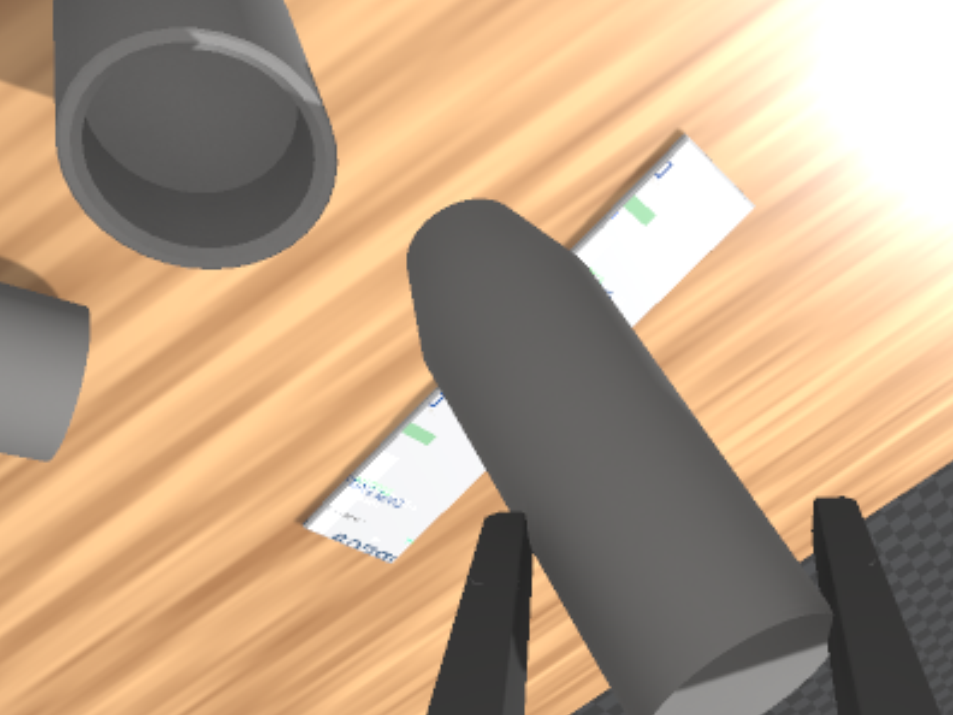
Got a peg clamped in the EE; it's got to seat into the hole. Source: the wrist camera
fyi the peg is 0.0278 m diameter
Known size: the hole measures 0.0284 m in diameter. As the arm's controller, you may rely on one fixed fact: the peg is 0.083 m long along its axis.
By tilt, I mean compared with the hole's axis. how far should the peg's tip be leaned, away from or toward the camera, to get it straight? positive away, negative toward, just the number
+11°
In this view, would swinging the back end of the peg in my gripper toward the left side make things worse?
No
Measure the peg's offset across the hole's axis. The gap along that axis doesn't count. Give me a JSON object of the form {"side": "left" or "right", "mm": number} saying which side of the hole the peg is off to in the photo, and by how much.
{"side": "right", "mm": 30}
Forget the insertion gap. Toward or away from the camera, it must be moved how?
Toward the camera
